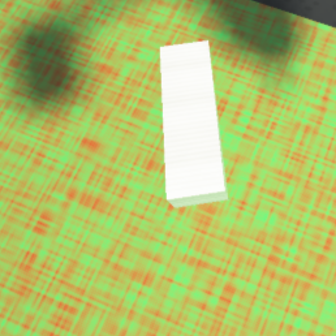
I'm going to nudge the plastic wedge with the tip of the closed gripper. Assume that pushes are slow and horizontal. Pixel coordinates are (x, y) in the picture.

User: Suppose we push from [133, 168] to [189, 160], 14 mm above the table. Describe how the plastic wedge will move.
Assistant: It slides, and turns counterclockwise by about 20° (seen from above).

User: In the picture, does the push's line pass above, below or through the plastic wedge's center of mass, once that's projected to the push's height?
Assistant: Below it

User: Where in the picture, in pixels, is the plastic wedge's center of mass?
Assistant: [193, 136]

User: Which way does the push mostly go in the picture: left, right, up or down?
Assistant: right
